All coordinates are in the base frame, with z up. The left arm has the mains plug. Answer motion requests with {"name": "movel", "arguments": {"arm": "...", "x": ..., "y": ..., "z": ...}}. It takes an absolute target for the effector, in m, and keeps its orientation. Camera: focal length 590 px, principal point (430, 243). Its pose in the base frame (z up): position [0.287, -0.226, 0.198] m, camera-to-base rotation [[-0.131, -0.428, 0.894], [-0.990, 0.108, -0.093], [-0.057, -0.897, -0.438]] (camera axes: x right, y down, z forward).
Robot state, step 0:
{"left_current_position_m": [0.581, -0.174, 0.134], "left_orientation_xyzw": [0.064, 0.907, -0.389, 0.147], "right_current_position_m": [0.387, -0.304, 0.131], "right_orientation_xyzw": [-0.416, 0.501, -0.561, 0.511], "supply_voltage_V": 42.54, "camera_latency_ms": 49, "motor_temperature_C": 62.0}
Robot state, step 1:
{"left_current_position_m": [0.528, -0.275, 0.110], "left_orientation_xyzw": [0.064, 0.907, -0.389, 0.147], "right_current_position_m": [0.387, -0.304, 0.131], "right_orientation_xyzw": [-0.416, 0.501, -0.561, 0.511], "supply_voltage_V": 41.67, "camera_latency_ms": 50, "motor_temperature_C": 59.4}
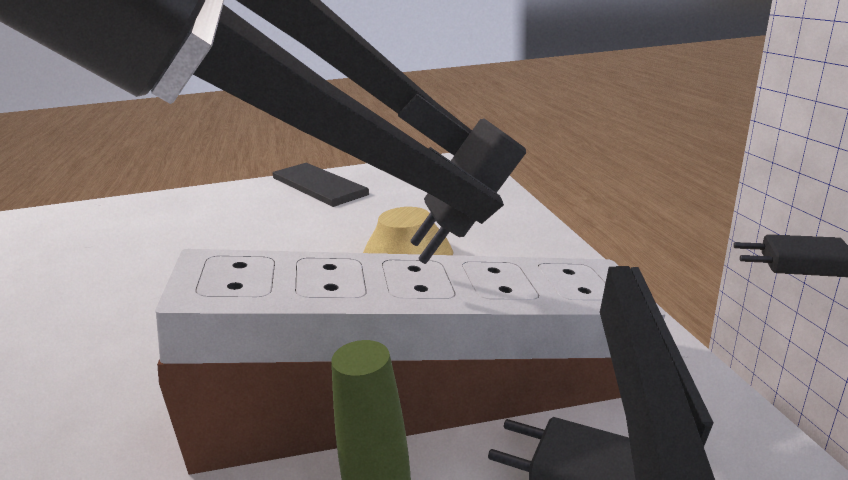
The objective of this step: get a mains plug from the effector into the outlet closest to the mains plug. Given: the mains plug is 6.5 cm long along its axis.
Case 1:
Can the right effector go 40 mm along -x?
{"name": "movel", "arguments": {"arm": "right", "x": 0.347, "y": -0.304, "z": 0.131}}

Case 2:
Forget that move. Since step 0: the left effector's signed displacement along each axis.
[-0.053, -0.101, -0.024]

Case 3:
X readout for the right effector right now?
0.387
